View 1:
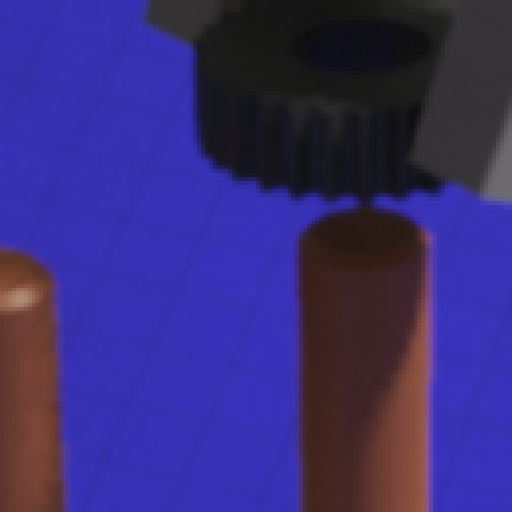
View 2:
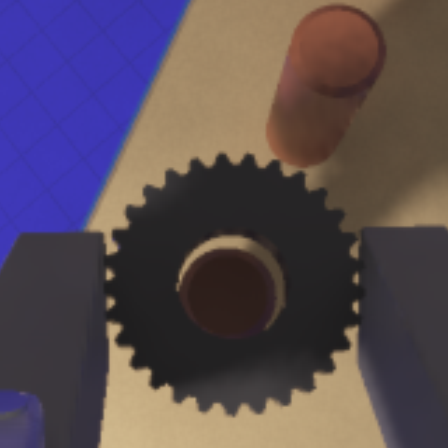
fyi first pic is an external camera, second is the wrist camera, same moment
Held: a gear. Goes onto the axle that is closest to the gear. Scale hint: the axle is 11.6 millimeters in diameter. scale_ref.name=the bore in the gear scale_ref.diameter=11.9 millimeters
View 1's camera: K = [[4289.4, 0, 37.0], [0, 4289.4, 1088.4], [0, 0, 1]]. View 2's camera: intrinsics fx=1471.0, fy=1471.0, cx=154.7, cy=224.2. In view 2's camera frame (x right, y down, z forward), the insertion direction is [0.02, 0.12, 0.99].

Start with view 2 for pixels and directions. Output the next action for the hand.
It's lined up and straight, so push it straight on.
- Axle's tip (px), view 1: (363, 228)
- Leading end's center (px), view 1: (361, 133)
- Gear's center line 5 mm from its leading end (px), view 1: (361, 77)
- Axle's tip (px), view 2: (227, 295)
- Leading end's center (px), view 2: (231, 288)
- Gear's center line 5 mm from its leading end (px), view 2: (232, 285)
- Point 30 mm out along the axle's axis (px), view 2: (237, 271)
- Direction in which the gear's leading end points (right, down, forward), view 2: [0.02, 0.12, 0.99]
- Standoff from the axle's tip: 8.7 mm
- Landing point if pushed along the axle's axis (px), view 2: (228, 294)
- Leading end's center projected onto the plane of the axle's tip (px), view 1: (362, 228)
